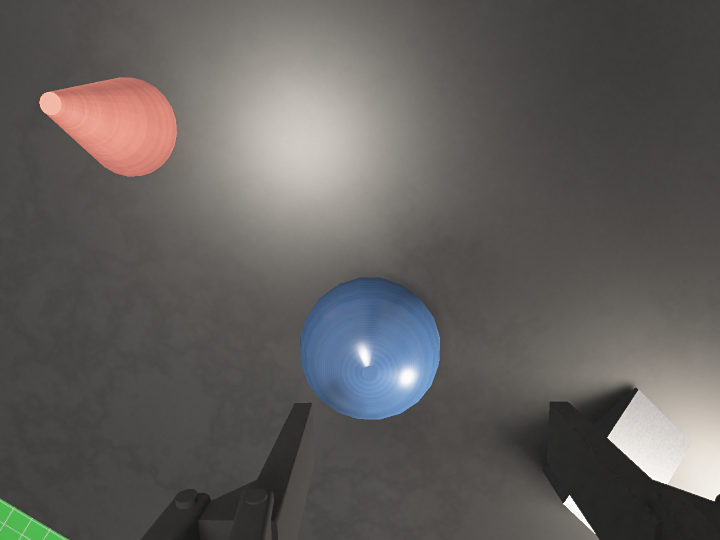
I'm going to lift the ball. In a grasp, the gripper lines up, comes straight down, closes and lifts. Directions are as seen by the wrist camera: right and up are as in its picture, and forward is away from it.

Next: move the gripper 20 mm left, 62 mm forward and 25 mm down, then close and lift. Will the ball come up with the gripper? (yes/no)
no

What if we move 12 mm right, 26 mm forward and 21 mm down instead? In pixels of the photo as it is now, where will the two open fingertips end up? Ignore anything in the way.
(352, 463) and (552, 462)

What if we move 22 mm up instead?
(313, 366) and (548, 364)

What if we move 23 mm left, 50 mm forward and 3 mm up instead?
(274, 385) and (448, 383)

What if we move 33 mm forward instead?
(321, 403) and (514, 402)
